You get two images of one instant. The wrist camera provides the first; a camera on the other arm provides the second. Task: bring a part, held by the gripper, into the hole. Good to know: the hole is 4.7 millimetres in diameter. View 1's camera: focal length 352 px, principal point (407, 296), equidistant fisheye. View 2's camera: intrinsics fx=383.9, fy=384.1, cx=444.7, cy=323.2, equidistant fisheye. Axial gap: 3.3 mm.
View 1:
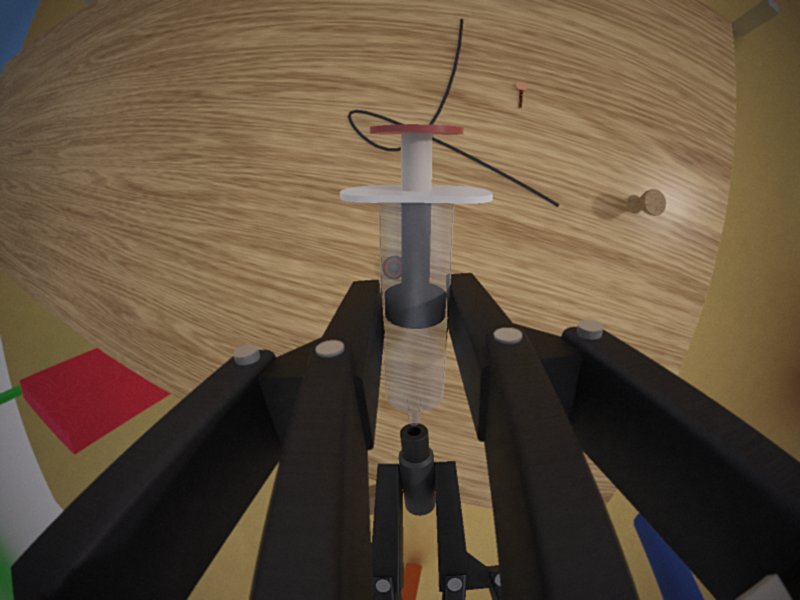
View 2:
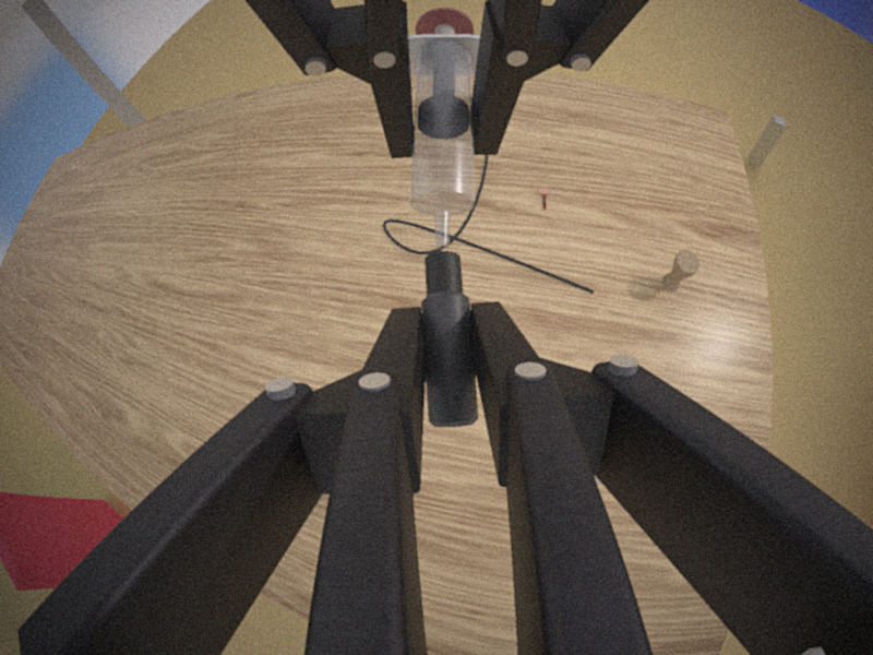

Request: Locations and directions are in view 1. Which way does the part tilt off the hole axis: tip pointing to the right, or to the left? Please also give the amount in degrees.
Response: 4.0° left
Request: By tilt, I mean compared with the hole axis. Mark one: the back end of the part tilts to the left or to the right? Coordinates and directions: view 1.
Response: right
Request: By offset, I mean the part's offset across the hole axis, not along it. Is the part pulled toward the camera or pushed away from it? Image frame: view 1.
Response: pushed
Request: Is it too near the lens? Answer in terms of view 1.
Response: No
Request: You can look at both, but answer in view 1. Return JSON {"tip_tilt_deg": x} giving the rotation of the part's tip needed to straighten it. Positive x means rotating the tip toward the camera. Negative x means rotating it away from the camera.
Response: {"tip_tilt_deg": 3.8}
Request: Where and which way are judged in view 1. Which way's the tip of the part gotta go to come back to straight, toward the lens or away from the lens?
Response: Toward
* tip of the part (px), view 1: (413, 421)
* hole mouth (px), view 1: (413, 431)
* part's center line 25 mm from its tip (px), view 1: (414, 360)
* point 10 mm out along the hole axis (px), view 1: (412, 408)
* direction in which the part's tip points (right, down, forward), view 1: [0.00, 0.91, 0.42]
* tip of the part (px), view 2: (442, 247)
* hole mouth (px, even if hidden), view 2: (442, 257)
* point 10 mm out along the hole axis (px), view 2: (440, 223)
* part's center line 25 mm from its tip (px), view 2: (443, 166)
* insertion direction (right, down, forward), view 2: [0.07, 0.98, -0.17]
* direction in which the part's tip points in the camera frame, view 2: [-0.01, 0.99, -0.11]
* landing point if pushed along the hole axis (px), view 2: (443, 258)
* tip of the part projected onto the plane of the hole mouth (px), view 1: (414, 429)
